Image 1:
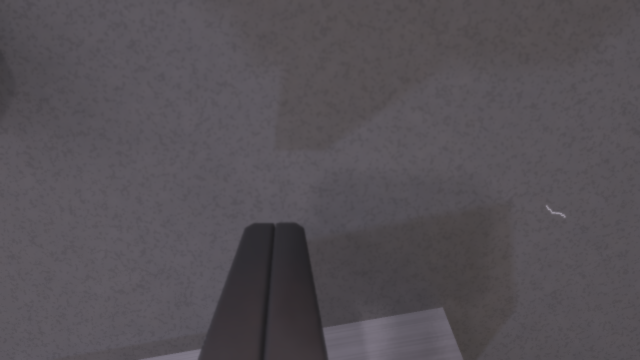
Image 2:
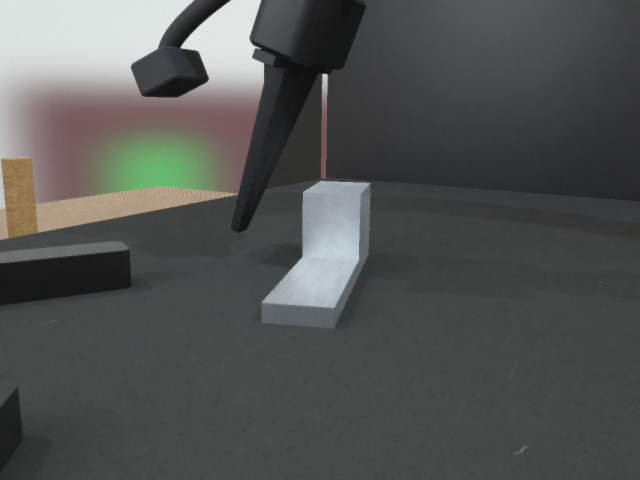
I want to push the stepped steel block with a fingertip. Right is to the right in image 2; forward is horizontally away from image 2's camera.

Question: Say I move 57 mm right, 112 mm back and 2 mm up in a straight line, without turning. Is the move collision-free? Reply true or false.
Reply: true
